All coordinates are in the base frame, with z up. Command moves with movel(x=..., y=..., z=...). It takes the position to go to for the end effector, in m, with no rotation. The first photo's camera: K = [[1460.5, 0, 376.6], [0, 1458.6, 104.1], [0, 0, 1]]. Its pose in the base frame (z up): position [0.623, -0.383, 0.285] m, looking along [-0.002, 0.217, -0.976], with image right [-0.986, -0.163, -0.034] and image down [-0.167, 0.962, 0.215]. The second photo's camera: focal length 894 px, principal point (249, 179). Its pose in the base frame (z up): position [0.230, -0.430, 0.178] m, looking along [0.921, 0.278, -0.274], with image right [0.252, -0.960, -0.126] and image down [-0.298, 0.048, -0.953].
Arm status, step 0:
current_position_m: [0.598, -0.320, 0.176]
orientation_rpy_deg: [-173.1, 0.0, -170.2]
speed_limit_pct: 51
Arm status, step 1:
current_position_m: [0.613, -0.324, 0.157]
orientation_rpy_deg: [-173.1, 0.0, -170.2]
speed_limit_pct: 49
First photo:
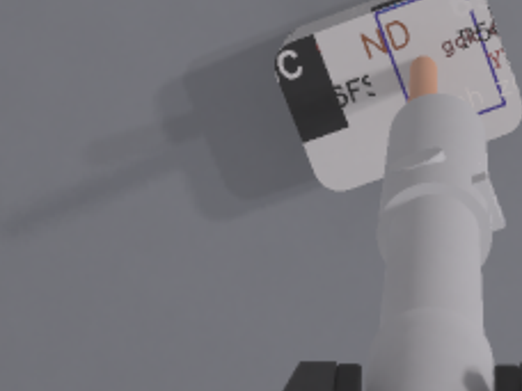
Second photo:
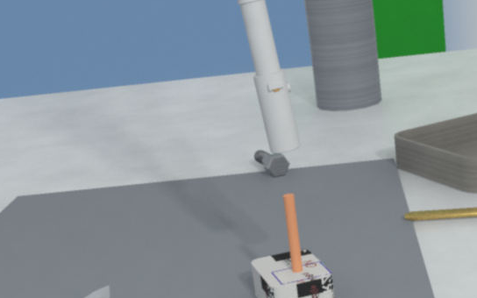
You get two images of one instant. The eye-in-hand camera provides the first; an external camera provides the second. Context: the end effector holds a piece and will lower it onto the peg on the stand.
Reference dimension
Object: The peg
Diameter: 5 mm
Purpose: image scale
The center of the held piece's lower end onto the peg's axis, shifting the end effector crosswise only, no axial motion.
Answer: movel(x=0.615, y=-0.322, z=0.157)

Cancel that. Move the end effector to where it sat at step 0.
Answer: movel(x=0.598, y=-0.320, z=0.176)

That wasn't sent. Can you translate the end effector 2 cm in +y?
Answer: movel(x=0.613, y=-0.304, z=0.157)
